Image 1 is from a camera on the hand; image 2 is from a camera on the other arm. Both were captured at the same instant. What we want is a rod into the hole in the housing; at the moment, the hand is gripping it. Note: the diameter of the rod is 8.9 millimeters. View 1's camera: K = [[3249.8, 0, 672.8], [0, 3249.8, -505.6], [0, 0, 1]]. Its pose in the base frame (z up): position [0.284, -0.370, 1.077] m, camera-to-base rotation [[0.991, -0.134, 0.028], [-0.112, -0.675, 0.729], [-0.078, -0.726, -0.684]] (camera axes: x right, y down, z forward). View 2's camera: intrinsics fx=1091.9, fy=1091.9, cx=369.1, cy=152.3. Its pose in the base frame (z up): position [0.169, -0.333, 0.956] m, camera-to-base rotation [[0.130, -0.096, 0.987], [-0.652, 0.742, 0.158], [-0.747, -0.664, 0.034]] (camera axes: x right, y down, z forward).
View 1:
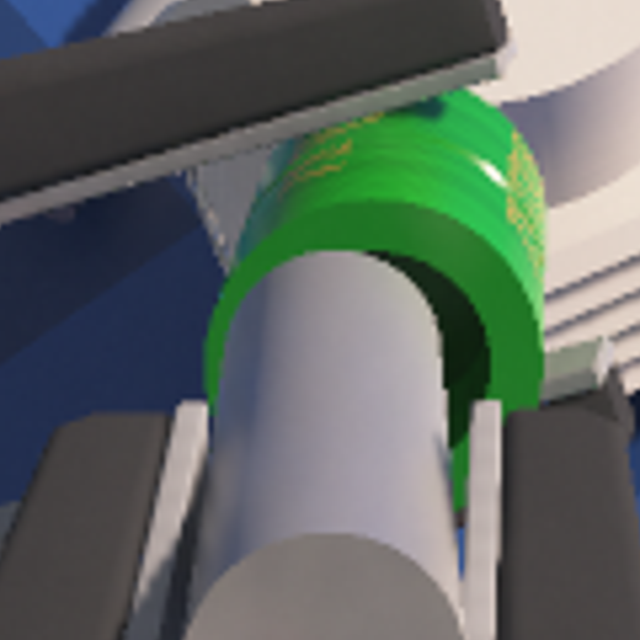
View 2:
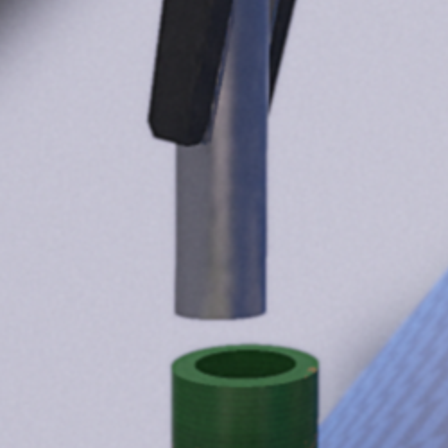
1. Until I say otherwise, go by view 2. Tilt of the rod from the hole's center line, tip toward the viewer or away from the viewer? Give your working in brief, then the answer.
If it were straight, the rod would be seen about 76° from end-on
It's seen about 80° from end-on
Its rear end leans 80 - 76 = 4° away from the viewer, so its tip points toward the viewer
=> Toward

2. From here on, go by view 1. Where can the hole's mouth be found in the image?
(374, 365)

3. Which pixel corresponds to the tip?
(332, 357)

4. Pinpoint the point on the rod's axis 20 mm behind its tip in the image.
(328, 522)

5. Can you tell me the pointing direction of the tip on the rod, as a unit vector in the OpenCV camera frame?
[-0.10, -0.03, 1.00]

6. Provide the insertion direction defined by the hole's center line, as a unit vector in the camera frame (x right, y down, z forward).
[-0.04, -0.05, 1.00]

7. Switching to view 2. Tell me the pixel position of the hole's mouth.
(245, 363)

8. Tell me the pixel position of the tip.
(220, 312)

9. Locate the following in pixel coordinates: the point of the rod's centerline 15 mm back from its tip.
(221, 157)

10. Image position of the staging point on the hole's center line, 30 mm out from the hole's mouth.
(247, 55)

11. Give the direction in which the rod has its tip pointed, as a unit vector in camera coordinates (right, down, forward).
[-0.01, 1.00, 0.03]

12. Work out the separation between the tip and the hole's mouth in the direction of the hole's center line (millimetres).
5.3 mm

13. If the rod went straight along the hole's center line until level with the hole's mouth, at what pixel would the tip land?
(220, 365)

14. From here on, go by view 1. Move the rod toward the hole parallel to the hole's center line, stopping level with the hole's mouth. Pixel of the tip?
(341, 318)
